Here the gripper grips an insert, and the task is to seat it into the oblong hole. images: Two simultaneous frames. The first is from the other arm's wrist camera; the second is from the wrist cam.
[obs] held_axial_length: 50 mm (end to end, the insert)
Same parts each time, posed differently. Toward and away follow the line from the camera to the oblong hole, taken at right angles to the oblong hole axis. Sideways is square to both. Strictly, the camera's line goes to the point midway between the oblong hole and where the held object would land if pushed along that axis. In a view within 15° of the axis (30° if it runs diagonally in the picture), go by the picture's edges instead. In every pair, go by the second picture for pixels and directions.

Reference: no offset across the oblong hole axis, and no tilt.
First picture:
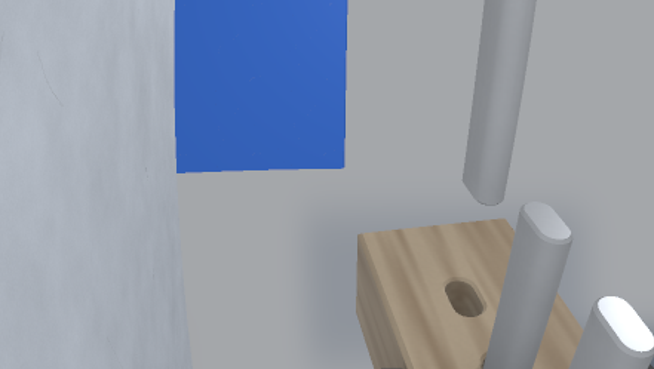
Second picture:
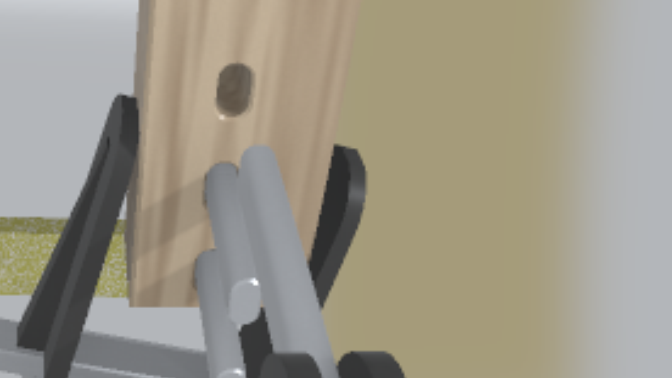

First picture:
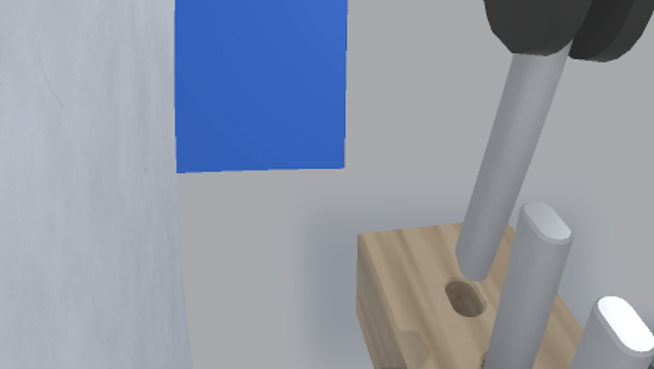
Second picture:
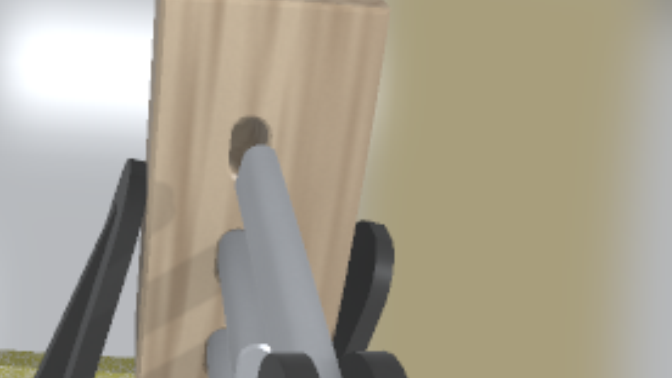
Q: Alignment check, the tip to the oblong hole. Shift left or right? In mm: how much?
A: 0.2 mm left
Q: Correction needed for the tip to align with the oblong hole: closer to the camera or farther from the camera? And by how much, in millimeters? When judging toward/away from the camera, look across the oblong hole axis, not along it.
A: 0.1 mm farther
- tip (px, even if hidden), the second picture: (255, 170)
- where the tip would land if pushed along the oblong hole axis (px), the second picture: (249, 148)
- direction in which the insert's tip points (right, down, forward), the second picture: [-0.03, -0.59, 0.81]

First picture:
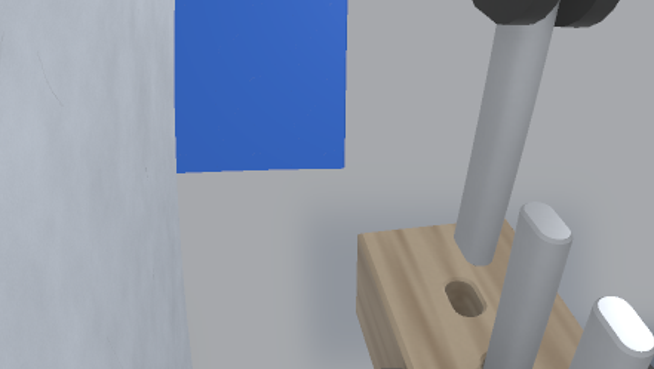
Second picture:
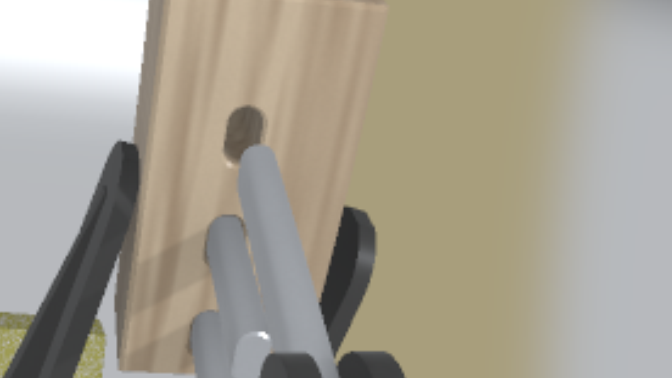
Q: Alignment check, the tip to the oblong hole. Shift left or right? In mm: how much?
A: 0.1 mm left
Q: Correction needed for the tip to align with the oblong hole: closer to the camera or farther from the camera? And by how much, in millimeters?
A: 0.1 mm farther
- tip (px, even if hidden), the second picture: (255, 170)
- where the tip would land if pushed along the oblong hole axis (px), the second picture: (244, 137)
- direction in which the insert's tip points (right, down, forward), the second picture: [-0.03, -0.59, 0.81]

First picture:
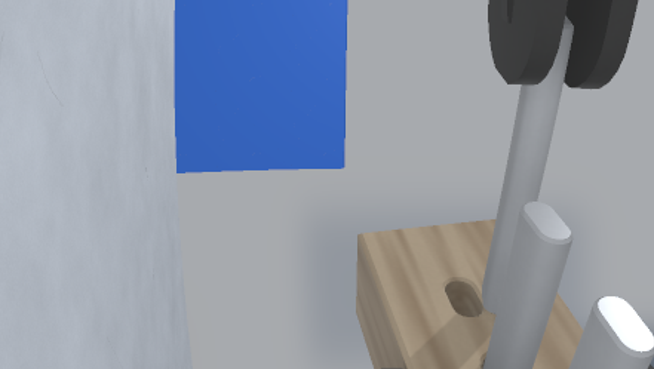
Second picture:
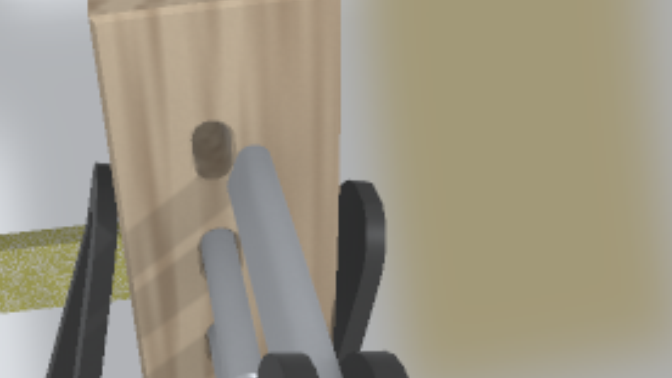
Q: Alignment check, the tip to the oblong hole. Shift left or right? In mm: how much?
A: 4.3 mm left
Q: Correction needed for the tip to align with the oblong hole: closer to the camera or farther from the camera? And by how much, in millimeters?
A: 3.5 mm closer
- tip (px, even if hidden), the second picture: (248, 170)
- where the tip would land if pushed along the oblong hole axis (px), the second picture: (246, 165)
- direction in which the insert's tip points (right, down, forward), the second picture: [-0.05, -0.59, 0.81]

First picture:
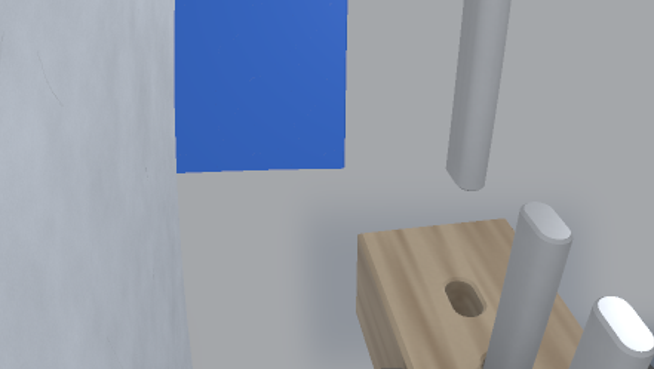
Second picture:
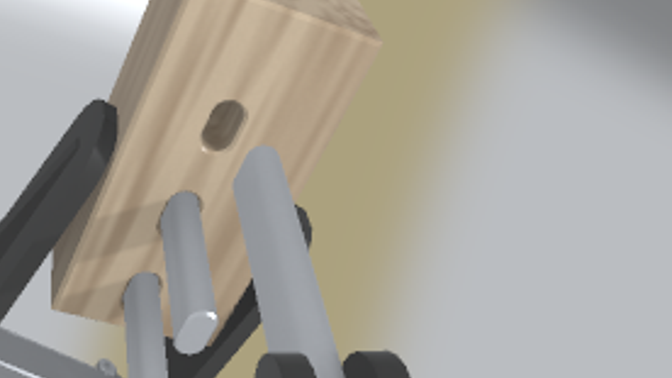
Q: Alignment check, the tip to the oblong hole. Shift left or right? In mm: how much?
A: 3.2 mm left
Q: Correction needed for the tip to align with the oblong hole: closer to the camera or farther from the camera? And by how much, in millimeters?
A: 5.3 mm farther
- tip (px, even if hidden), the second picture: (255, 170)
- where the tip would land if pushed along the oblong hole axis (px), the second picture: (235, 96)
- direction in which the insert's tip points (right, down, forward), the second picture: [-0.03, -0.59, 0.81]

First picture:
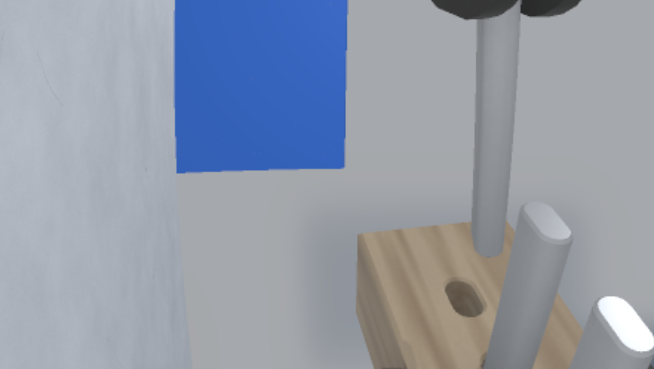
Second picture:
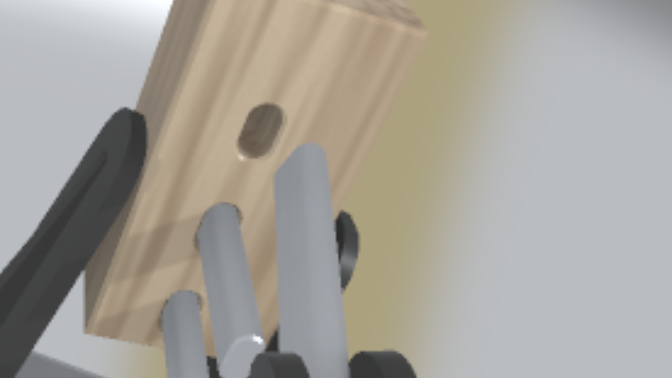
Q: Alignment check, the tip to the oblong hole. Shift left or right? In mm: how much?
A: 4.1 mm left
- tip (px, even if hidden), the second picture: (299, 166)
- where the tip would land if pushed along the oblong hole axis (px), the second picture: (286, 127)
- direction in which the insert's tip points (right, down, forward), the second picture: [0.11, -0.60, 0.79]
